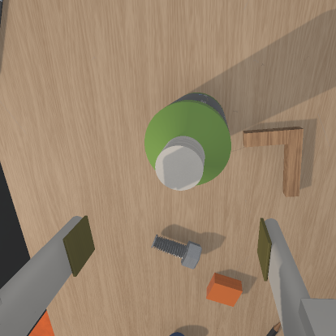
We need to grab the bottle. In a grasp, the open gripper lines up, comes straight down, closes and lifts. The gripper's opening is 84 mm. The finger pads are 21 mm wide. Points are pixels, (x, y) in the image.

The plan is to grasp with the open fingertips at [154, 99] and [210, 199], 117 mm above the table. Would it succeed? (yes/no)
yes
